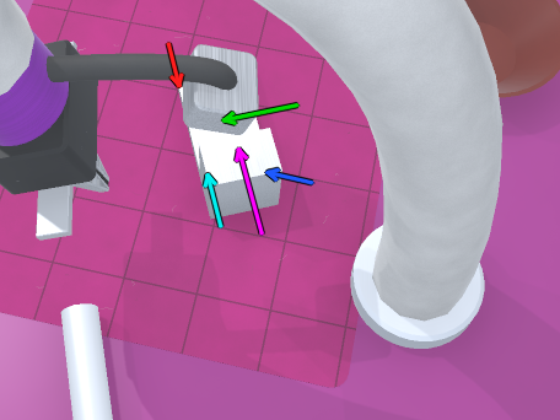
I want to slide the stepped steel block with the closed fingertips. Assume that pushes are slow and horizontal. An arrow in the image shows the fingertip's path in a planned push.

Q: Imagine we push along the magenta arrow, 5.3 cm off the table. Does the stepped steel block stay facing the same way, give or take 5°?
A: Yes.
